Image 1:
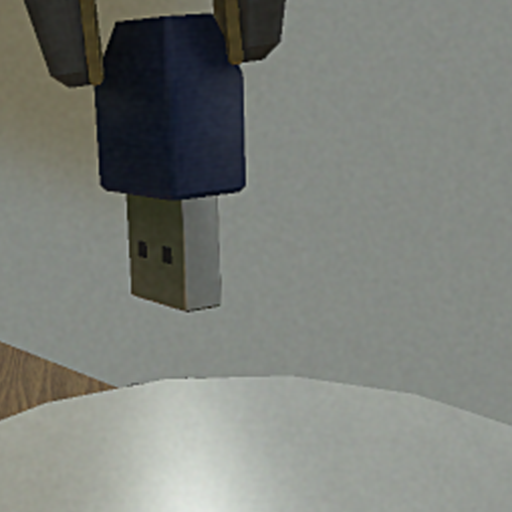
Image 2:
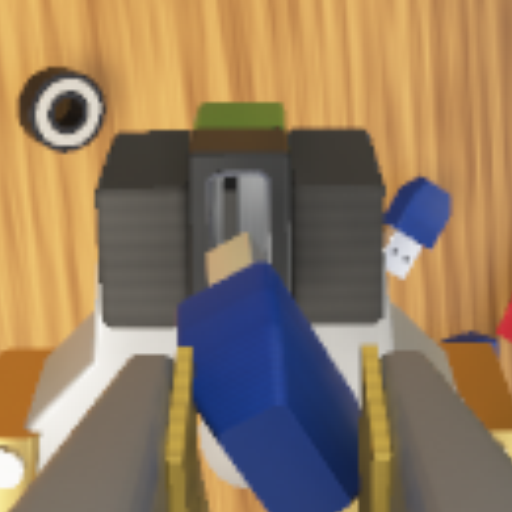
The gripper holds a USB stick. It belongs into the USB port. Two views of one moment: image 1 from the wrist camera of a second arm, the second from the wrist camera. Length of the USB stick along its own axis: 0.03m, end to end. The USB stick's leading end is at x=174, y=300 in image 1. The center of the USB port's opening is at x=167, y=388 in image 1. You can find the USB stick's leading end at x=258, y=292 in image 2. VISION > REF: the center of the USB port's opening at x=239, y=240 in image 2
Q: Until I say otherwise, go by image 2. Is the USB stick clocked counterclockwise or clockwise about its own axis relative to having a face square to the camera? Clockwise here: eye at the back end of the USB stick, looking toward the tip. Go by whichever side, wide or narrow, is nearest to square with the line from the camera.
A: Counterclockwise
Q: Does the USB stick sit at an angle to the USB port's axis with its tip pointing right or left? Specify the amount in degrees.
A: 4 deg left
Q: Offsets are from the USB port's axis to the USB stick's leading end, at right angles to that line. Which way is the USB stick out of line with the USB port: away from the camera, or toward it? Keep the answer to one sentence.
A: It is out of line away from the camera.
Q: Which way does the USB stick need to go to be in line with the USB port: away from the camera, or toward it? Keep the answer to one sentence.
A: It needs to go toward the camera.
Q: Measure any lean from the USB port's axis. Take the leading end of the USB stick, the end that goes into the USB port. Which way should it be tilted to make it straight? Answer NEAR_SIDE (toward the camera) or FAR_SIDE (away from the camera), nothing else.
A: FAR_SIDE
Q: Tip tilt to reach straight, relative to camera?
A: 10° away from the camera.
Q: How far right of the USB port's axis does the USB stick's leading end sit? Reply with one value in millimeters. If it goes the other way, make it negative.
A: 1.9
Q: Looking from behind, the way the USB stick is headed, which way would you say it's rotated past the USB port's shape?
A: Counterclockwise.
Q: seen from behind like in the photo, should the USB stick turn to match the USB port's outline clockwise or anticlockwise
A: clockwise
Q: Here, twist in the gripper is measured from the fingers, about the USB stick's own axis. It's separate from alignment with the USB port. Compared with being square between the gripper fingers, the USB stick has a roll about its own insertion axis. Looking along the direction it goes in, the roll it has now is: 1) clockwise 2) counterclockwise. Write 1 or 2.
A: 2
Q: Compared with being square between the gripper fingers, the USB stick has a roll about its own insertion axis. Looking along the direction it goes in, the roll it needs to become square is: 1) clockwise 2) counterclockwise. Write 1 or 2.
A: 1
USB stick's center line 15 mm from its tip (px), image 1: x=168, y=162
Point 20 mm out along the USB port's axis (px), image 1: x=148, y=209
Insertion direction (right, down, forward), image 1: [0.12, 0.99, 0.11]
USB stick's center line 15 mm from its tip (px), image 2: x=270, y=373
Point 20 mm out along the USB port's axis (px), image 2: x=237, y=301
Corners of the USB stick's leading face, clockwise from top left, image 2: x=204, y=253, x=247, y=229, x=311, y=330, x=269, y=352
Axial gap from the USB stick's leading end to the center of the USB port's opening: 9.8 mm
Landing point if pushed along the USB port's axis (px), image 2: x=258, y=263
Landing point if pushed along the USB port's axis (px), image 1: x=184, y=388
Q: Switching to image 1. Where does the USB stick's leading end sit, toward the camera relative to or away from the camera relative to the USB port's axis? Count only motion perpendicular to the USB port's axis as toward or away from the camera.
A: Toward
